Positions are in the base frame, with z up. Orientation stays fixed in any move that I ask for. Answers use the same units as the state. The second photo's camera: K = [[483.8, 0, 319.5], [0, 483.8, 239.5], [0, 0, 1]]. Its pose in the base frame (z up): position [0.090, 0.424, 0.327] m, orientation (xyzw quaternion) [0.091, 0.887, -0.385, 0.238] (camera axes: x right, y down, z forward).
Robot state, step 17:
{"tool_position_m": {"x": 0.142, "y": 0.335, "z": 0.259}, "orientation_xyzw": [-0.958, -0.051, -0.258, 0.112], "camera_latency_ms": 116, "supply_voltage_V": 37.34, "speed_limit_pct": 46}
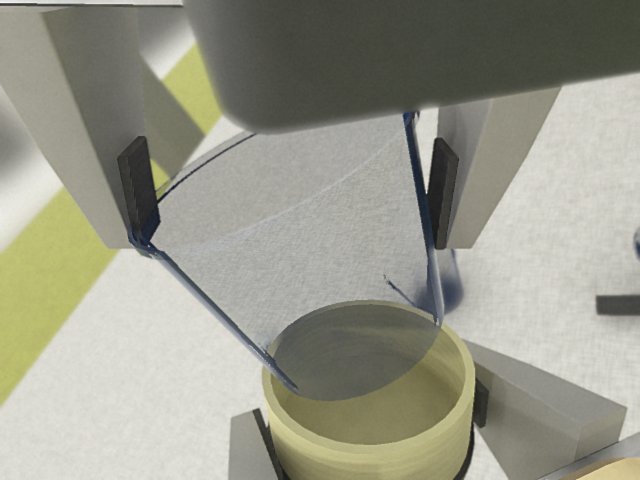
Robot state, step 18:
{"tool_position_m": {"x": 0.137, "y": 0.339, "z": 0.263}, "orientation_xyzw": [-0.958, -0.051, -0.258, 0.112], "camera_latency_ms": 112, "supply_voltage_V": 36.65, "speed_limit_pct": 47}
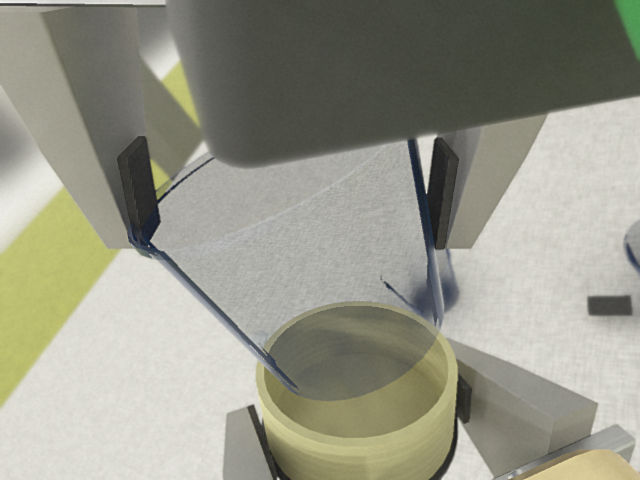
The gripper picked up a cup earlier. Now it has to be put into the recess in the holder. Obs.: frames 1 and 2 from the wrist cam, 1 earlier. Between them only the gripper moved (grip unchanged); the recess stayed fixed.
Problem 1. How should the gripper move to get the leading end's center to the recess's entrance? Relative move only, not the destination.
{"x": 0.005, "y": 0.003, "z": -0.010}
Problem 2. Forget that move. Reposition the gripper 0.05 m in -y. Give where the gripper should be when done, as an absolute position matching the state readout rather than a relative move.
{"x": 0.137, "y": 0.289, "z": 0.263}
